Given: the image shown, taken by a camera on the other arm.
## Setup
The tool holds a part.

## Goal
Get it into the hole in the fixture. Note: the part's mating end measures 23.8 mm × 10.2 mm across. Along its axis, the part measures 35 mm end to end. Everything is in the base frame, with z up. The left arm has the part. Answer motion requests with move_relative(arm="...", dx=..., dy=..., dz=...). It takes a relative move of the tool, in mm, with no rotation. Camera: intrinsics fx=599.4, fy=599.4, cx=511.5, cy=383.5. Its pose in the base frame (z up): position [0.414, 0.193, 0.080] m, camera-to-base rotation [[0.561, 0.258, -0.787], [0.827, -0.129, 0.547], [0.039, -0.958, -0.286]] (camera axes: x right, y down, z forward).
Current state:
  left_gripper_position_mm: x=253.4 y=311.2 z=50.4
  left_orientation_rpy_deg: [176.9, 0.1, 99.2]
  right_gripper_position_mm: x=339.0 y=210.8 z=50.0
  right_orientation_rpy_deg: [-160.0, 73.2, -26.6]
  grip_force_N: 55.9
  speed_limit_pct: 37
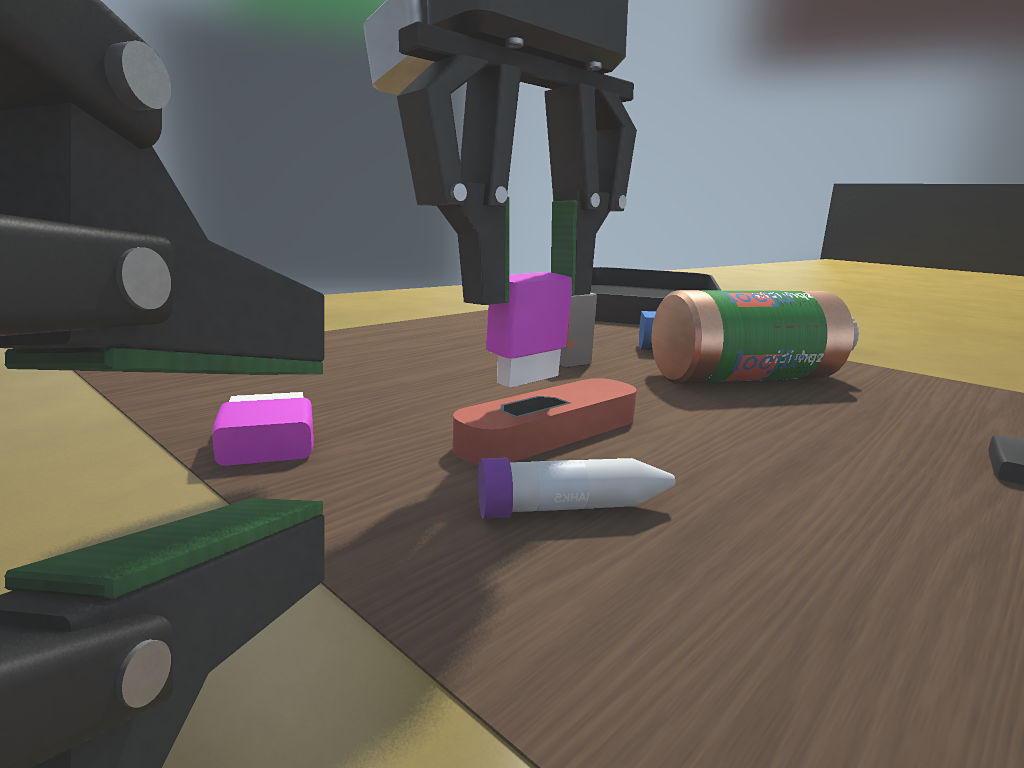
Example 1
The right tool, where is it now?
x=339.0 y=210.8 z=50.0
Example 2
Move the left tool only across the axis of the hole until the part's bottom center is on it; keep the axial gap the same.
move_relative(arm="left", dx=2.3, dy=2.4, dz=0.0)
